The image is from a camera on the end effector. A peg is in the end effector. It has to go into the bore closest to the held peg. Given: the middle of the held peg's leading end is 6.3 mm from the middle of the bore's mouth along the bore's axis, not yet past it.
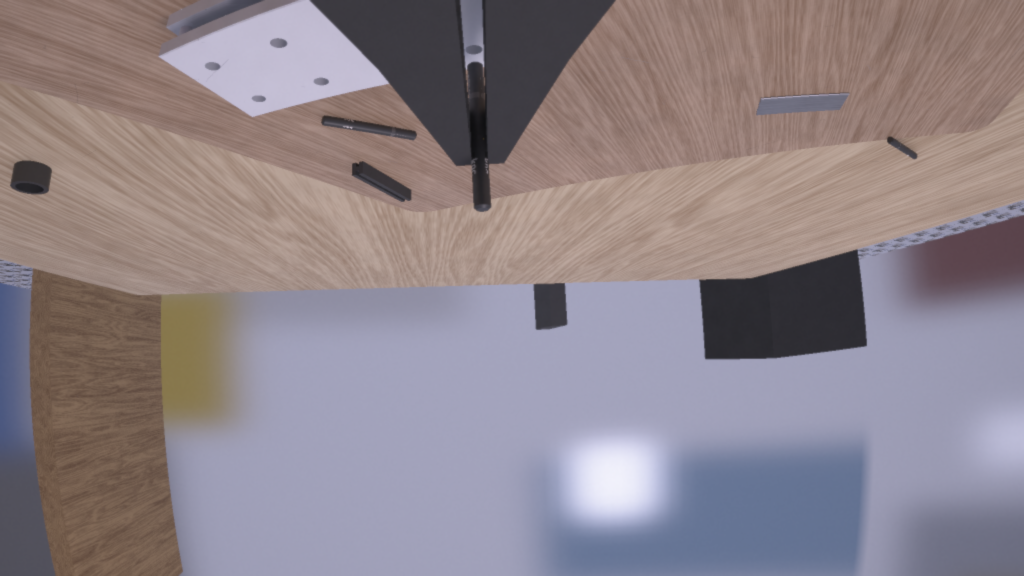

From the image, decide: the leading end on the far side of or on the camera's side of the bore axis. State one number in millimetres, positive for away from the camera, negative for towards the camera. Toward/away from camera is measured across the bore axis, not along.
-0.7
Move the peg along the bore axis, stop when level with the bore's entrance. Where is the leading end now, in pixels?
[474, 48]
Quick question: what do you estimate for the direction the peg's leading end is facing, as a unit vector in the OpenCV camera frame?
[-0.07, -0.98, 0.18]
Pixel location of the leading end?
[474, 64]
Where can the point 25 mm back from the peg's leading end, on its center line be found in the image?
[478, 131]
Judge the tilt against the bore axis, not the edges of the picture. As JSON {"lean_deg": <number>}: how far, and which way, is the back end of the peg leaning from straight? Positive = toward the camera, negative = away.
{"lean_deg": 3}
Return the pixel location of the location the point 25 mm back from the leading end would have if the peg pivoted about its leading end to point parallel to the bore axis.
[477, 133]
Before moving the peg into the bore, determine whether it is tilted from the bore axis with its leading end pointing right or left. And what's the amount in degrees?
1° left
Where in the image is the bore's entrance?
[473, 49]
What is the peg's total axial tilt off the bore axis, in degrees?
3
